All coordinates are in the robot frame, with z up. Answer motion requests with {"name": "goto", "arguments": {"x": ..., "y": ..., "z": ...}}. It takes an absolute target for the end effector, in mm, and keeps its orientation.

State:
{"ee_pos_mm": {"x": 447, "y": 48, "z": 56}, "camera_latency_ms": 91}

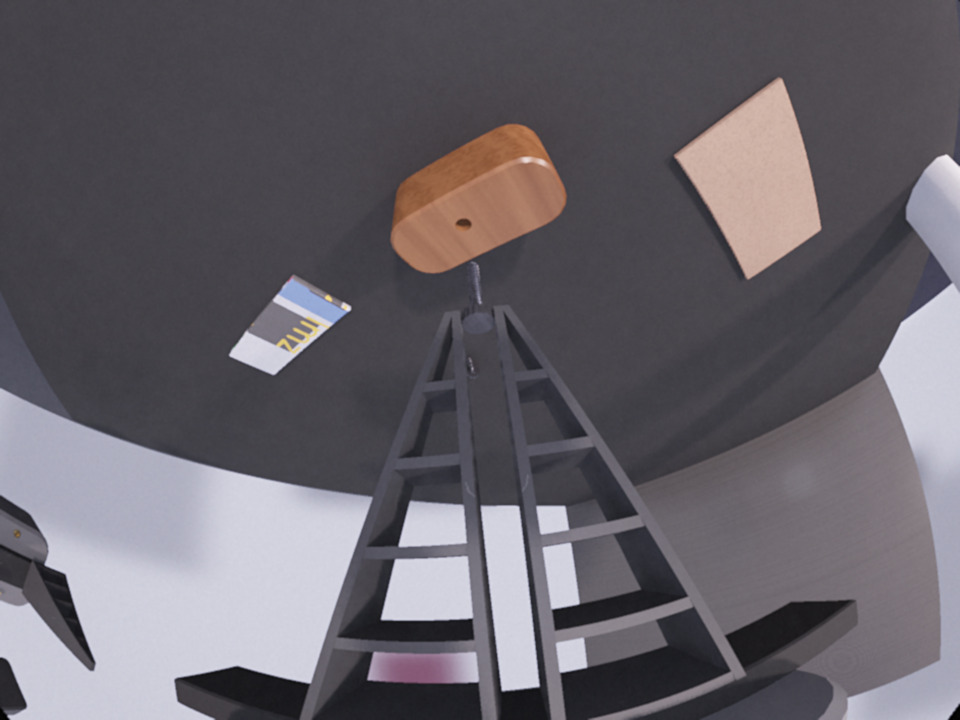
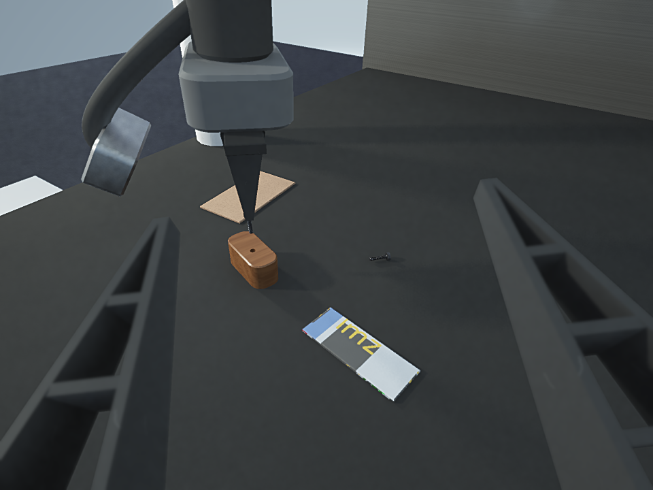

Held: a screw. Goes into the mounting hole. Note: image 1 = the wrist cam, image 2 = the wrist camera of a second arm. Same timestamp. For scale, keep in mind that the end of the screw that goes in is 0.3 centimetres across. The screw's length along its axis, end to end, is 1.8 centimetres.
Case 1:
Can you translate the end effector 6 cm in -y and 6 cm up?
{"name": "goto", "arguments": {"x": 447, "y": -12, "z": 116}}
